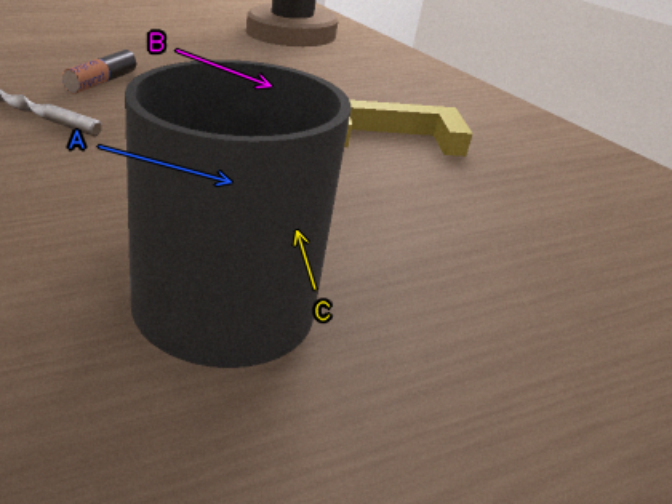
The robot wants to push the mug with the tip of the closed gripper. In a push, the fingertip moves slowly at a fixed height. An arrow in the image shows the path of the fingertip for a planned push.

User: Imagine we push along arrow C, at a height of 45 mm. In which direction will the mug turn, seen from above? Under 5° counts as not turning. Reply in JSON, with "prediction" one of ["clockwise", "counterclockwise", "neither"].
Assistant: {"prediction": "counterclockwise"}
